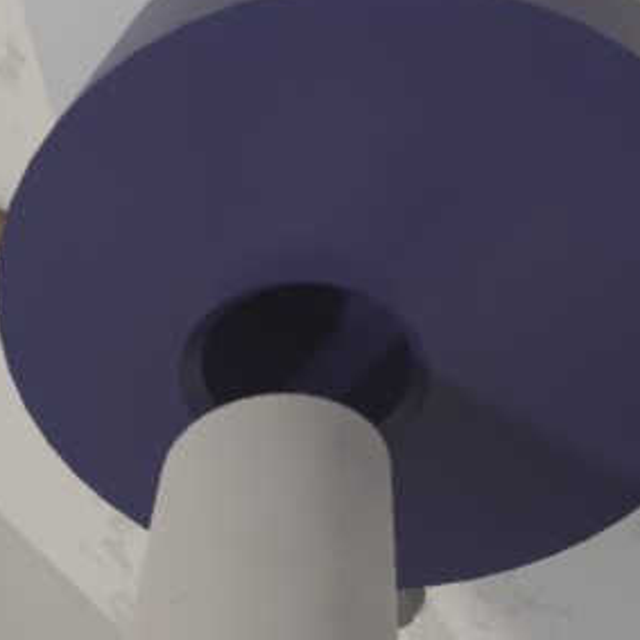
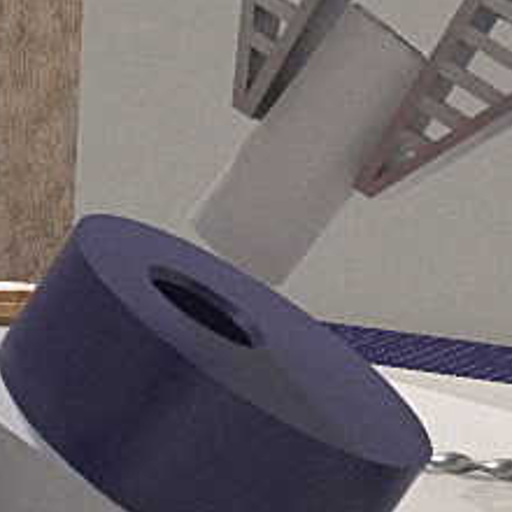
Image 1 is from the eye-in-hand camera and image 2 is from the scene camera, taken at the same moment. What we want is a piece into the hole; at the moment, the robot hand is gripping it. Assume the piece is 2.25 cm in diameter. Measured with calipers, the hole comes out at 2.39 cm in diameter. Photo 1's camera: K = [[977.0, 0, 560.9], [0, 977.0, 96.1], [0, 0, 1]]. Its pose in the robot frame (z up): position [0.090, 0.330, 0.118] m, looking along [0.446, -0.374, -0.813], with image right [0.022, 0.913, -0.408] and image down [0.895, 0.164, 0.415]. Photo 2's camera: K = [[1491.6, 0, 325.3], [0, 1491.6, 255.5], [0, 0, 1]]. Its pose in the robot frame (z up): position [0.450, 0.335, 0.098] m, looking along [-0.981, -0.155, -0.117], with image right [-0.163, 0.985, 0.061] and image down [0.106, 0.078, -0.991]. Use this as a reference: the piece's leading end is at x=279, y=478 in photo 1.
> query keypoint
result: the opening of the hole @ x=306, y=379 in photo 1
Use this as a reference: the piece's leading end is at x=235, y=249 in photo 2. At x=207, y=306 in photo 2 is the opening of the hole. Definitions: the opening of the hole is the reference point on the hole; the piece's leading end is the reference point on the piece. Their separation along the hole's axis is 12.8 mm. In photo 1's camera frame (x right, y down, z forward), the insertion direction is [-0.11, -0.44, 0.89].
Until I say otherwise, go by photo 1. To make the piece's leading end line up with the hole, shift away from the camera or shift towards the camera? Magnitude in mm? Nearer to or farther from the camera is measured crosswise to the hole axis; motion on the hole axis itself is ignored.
Towards, 1.5 mm
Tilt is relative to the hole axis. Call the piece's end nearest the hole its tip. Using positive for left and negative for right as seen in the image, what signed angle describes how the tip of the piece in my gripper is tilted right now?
4°
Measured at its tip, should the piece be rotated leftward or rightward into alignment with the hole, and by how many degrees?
Rightward, 4°
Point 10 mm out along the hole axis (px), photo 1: x=295, y=446
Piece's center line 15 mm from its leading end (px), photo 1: x=268, y=611
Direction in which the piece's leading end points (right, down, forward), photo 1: [-0.19, -0.45, 0.87]
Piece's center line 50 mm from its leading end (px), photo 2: x=395, y=45
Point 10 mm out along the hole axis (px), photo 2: x=235, y=265
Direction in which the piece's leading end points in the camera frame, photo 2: [-0.61, 0.77, 0.20]
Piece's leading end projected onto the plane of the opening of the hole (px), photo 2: x=199, y=303
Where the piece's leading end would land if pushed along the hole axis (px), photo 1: x=295, y=389
